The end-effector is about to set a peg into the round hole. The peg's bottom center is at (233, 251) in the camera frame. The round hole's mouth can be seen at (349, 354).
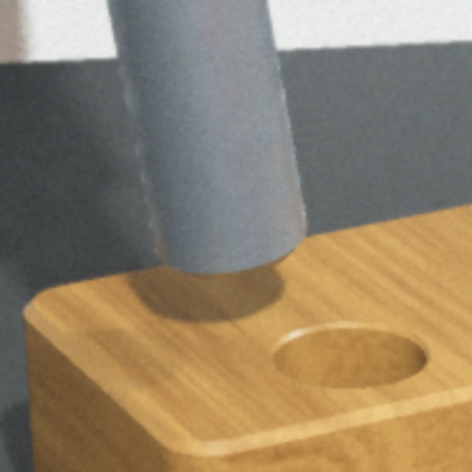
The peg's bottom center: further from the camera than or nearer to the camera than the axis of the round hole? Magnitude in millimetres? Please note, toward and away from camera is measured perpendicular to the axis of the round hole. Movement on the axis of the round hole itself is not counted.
4.3 mm further
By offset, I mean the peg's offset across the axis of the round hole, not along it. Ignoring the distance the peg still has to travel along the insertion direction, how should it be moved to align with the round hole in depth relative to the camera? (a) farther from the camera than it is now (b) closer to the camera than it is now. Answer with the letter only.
b
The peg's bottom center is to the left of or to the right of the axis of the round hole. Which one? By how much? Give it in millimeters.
15.4 mm left
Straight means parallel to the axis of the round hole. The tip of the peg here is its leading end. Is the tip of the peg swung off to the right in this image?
Yes.
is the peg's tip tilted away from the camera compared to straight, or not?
yes
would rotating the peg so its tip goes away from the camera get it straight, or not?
no
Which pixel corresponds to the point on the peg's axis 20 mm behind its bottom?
(208, 115)
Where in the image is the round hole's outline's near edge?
(351, 386)
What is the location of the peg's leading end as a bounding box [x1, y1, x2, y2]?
[173, 223, 294, 279]
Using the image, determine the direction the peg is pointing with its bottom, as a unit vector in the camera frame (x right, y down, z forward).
[0.10, 0.82, 0.56]
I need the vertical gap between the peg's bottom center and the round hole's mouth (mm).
13.7
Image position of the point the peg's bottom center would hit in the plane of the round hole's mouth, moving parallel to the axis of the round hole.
(237, 343)
